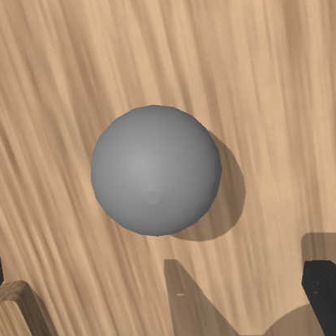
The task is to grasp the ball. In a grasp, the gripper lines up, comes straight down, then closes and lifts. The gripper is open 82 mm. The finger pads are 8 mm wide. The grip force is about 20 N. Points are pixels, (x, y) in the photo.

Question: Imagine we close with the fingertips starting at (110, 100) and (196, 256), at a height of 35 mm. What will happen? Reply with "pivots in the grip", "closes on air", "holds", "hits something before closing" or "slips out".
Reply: holds
